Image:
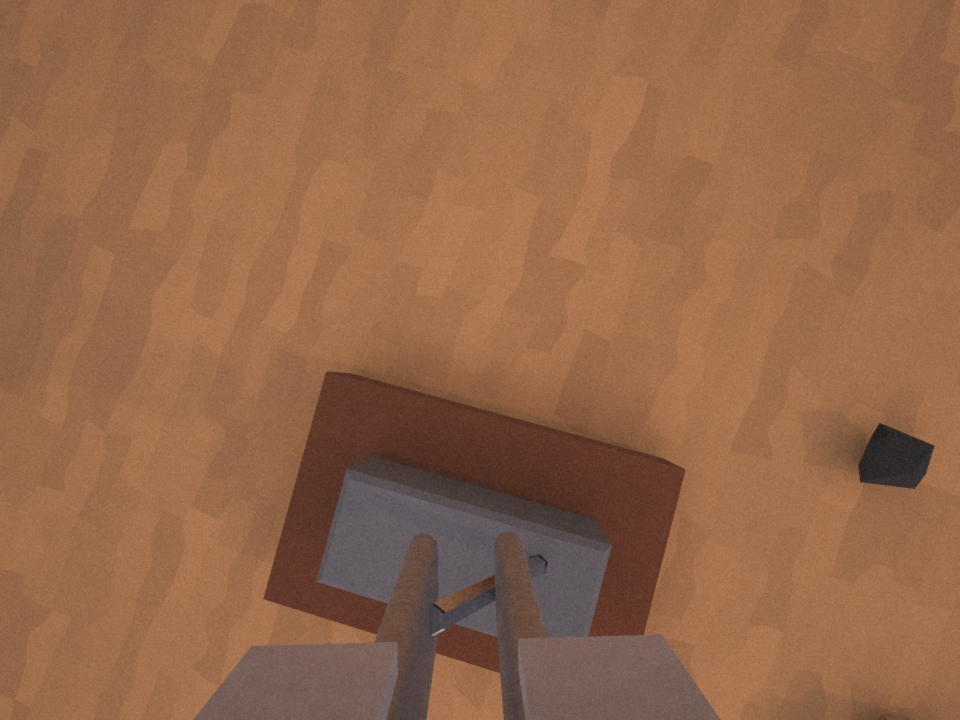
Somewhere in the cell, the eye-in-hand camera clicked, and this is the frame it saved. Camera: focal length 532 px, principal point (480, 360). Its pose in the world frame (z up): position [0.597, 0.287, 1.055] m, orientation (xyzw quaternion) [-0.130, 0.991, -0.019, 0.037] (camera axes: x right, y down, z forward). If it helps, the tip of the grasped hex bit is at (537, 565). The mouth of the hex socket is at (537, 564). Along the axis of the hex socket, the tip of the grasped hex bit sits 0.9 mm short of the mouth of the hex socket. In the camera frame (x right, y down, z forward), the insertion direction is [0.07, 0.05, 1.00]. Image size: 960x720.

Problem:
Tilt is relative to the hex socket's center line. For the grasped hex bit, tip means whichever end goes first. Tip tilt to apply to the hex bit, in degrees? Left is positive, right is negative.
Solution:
+17°
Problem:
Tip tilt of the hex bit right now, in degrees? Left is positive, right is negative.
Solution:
-17°
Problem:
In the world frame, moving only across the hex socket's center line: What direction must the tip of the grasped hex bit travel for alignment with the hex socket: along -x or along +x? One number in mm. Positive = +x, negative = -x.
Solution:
0
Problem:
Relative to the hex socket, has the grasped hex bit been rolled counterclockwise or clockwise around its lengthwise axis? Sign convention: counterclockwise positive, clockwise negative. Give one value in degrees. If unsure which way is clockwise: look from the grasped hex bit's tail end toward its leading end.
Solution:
+16
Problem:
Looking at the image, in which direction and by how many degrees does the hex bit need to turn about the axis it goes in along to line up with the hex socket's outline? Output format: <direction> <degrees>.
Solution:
clockwise 16
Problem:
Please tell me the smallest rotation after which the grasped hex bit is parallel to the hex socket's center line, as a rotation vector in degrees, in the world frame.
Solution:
[-5, -20, 0]
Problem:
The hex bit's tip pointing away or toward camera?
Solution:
away
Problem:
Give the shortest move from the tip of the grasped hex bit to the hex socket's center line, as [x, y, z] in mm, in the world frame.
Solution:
[-0.1, 0.1, 0.0]
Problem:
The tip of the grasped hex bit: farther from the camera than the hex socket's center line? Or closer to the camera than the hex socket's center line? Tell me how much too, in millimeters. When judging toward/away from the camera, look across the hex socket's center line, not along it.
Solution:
0 mm
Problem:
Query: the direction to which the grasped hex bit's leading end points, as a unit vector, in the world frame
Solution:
[-0.34, 0.08, -0.94]
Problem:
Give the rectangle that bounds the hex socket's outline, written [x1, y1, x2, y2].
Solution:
[527, 554, 547, 574]
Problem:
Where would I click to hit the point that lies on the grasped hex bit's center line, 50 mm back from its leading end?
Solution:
(454, 608)
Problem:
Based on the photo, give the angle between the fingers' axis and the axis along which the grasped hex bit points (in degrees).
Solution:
25°
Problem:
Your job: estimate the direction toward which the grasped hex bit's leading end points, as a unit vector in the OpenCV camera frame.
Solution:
[0.37, 0.21, 0.91]
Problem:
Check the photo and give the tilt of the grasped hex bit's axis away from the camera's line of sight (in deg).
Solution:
18°
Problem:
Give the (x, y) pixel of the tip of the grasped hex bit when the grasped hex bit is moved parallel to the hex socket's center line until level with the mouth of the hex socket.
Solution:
(537, 564)
